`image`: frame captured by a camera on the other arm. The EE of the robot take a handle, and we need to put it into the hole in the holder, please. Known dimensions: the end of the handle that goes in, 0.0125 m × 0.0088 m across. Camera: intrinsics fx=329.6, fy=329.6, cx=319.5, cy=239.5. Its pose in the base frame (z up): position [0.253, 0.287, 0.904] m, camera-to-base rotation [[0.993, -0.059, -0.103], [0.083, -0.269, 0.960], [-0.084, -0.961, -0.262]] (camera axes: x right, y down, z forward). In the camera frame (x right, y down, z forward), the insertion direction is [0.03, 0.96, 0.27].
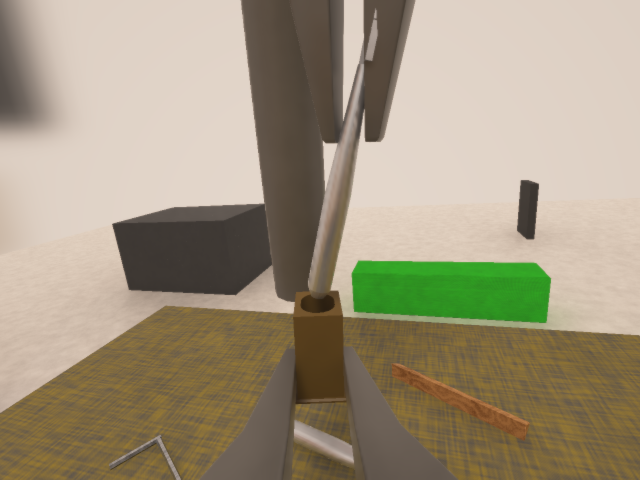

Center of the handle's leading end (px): (317, 294)
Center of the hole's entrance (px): (317, 302)
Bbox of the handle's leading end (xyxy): [310, 289, 324, 299]
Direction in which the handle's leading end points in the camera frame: [-0.18, 0.93, 0.31]
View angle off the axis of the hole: 64°
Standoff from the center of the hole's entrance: 5.2 mm
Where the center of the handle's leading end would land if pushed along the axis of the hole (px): (317, 306)
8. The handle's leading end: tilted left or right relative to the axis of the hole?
Left
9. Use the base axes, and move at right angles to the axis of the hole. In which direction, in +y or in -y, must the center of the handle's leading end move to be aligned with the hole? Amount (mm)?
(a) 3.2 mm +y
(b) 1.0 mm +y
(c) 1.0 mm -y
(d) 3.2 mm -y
a
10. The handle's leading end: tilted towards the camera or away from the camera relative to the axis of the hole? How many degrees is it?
3° away
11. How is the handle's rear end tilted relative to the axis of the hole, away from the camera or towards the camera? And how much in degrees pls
3° towards
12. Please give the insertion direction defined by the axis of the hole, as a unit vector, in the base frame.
[-0.06, 0.00, -1.00]
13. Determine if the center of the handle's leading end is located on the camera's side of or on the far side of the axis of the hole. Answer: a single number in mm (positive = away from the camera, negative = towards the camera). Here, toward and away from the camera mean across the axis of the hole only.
-3.2
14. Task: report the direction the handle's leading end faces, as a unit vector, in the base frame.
[-0.27, 0.03, -0.96]
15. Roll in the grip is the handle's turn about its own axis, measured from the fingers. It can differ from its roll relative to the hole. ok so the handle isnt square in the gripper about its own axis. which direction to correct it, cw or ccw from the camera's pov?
cw
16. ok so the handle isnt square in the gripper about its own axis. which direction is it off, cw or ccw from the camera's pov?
ccw
